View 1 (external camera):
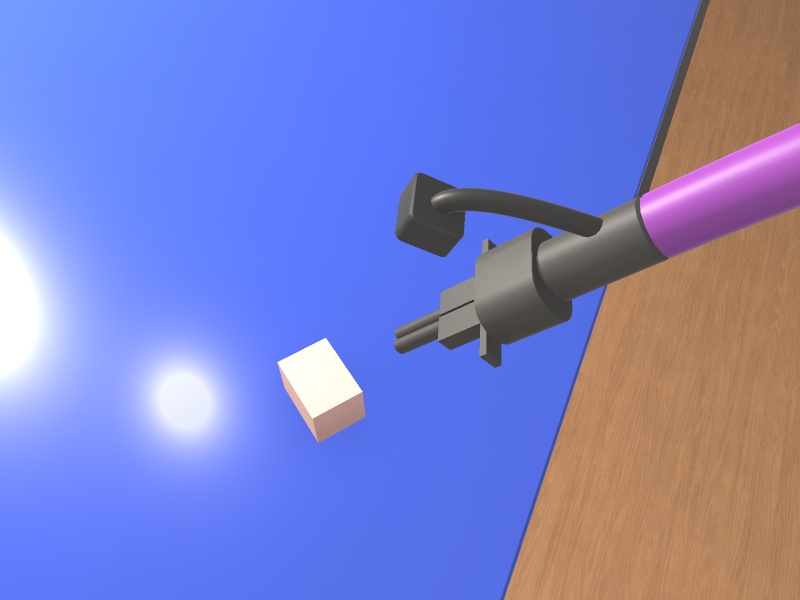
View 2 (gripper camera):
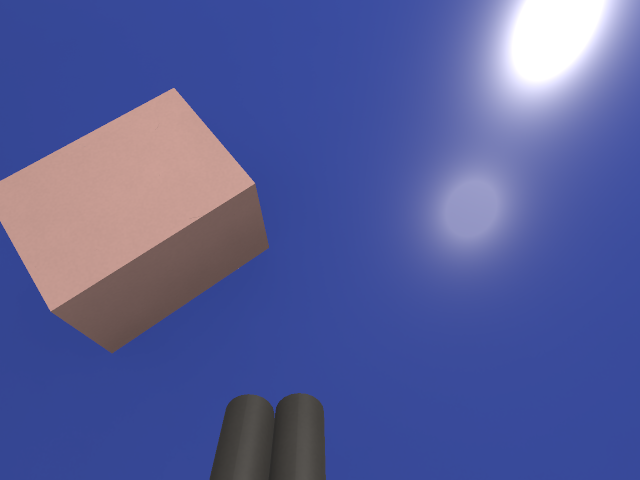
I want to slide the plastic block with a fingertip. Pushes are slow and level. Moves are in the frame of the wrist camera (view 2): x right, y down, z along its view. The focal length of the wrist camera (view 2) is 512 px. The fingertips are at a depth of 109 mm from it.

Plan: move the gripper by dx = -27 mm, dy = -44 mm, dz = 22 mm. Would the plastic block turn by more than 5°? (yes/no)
yes
